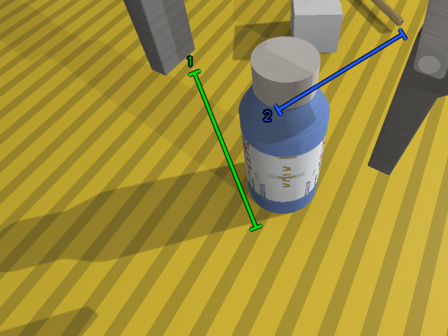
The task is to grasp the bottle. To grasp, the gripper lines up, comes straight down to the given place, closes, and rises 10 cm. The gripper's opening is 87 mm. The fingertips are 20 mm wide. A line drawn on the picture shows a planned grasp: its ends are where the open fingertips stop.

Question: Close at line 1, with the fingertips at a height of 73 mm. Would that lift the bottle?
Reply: No.
